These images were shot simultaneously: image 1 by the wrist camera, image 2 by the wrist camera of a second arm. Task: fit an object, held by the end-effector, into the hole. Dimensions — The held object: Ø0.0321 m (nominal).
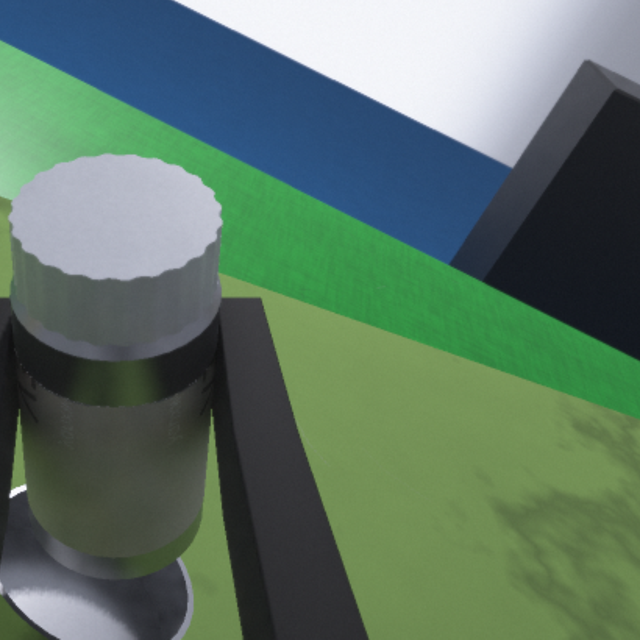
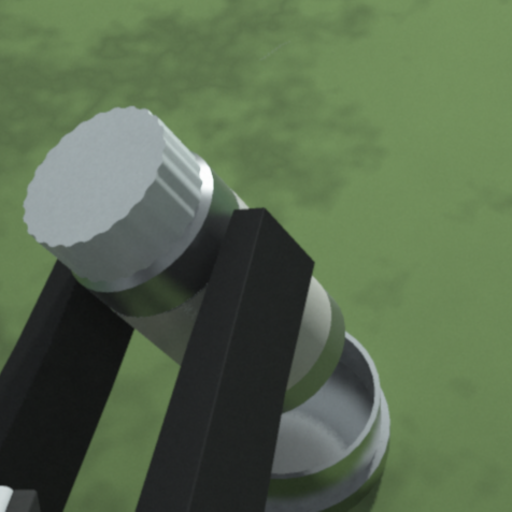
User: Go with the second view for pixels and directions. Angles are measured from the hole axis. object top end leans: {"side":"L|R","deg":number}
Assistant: {"side":"L","deg":25}
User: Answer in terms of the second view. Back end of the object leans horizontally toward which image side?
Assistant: Left
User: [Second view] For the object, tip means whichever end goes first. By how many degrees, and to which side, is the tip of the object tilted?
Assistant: 25° to the right
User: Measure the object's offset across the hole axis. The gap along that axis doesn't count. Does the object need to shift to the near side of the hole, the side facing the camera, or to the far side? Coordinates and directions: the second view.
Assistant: near
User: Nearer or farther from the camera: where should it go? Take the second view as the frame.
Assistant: nearer
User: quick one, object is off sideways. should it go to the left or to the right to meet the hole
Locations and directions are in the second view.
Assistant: to the left
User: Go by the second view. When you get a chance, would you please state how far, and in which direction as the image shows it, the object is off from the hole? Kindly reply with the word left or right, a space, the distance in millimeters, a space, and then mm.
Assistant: right 1.0 mm
